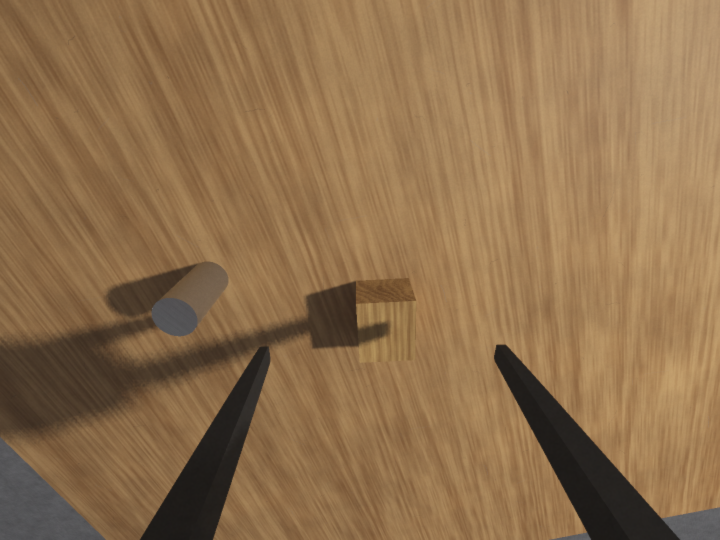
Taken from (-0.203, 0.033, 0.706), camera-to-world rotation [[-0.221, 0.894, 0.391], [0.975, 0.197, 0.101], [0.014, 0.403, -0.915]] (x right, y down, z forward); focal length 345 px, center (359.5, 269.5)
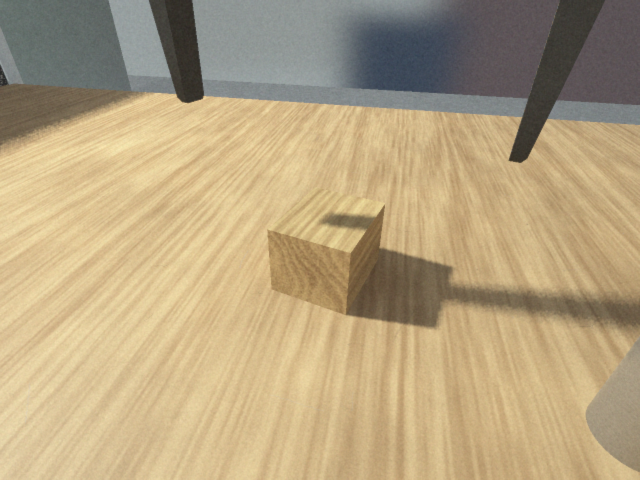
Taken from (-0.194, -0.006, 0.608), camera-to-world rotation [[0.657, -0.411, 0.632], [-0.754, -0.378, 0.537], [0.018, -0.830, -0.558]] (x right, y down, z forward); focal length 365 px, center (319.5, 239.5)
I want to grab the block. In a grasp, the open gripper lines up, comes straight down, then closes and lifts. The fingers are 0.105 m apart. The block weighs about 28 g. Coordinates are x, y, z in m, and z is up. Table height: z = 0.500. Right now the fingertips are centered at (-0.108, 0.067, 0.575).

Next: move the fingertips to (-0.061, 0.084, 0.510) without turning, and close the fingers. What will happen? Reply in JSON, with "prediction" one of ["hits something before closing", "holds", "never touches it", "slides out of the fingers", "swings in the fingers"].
{"prediction": "never touches it"}
